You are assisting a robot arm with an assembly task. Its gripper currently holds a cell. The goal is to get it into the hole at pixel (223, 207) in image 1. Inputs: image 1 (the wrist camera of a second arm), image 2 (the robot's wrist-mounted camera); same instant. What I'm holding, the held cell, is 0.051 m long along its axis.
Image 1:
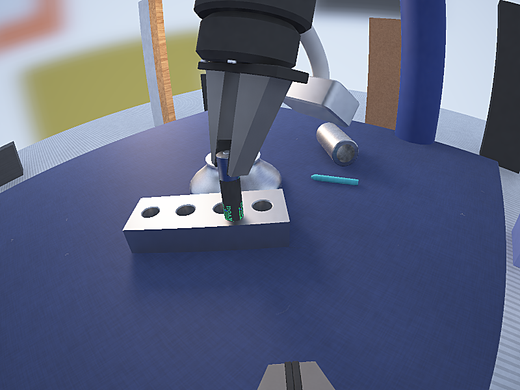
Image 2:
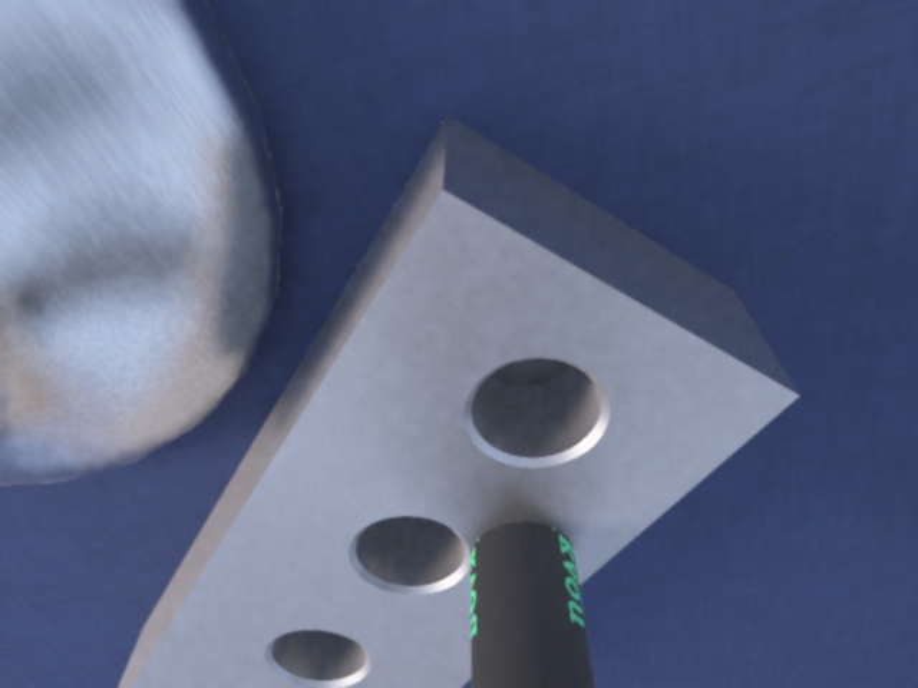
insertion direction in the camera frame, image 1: [0.05, 0.86, 0.51]
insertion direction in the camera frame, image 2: [0.01, -0.58, 0.82]
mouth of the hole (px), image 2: [409, 557]
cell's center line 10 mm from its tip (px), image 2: [527, 618]
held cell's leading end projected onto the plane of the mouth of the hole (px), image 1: [234, 216]
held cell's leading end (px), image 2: [521, 554]
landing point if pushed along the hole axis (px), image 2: [521, 553]
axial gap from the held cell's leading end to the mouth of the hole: 0.1 mm

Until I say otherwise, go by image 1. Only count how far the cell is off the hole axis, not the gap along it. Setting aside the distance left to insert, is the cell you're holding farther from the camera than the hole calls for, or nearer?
Nearer

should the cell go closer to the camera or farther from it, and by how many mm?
farther from the camera, 13.8 mm
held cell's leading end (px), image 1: [234, 216]
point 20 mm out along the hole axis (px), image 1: [220, 185]

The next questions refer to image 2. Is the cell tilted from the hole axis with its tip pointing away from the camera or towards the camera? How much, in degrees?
0 degrees
